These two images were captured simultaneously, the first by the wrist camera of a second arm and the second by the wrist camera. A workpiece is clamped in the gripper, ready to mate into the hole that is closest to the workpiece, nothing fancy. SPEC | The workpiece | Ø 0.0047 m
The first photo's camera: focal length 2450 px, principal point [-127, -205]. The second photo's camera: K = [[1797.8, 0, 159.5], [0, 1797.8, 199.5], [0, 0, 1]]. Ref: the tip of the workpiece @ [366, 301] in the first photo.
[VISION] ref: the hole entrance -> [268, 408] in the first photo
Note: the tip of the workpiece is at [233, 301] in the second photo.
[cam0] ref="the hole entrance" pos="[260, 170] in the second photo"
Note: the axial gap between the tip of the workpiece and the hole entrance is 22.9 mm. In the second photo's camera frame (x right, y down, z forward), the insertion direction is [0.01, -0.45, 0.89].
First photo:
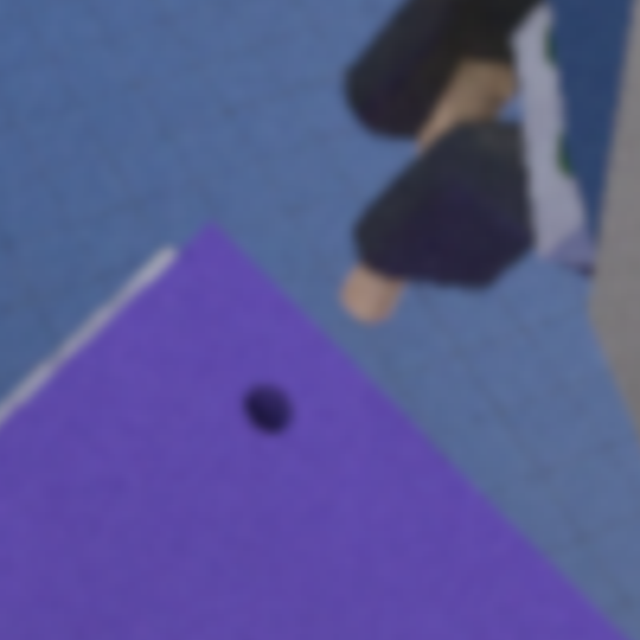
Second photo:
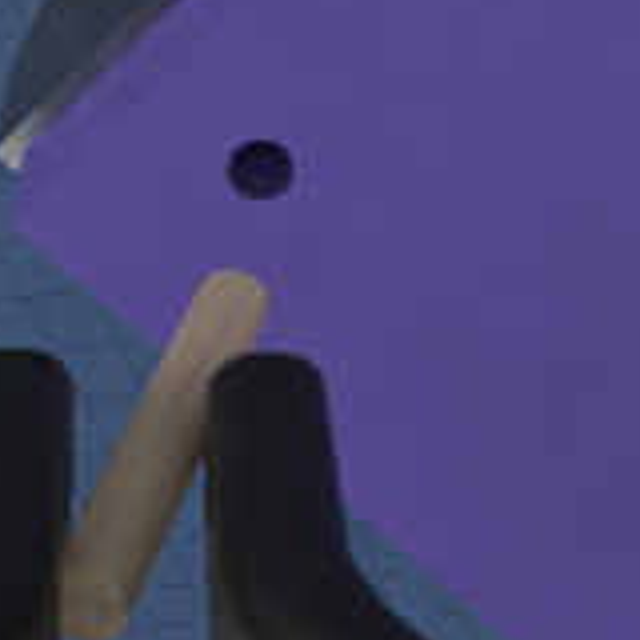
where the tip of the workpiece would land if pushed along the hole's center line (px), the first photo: [280, 384]
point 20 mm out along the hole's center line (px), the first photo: [342, 338]

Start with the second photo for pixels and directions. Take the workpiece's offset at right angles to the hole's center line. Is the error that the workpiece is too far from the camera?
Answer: No
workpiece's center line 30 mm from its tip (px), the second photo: [93, 586]

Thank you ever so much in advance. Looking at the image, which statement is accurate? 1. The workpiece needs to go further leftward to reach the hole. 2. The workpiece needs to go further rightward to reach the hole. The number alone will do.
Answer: 2

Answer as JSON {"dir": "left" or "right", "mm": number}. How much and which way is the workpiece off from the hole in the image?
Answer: {"dir": "left", "mm": 2.6}
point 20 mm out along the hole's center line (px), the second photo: [272, 298]
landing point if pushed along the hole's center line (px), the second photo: [225, 152]

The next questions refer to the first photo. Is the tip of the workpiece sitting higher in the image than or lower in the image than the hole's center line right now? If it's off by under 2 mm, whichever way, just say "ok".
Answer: higher

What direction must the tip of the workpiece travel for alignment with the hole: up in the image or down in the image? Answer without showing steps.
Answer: down
